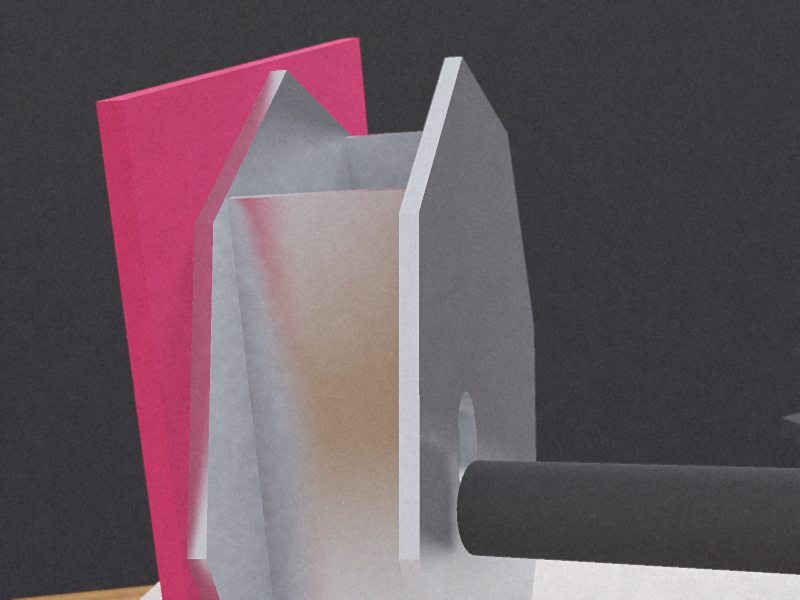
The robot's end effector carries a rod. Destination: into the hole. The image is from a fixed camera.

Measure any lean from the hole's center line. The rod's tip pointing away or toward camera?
away
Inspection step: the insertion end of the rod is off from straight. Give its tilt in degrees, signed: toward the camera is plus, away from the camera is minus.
-15°
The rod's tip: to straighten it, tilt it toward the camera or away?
Toward, by 15°.
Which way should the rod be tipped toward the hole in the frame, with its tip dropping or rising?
dropping
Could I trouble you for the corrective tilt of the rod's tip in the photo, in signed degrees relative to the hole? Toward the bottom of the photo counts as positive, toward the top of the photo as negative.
+2°
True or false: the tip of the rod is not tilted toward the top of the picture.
False
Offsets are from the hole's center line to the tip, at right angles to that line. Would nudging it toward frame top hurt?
No
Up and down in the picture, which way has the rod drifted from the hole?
Down
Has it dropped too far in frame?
Yes
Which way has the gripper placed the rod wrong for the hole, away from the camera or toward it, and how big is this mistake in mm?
Toward the camera, 5.1 mm.
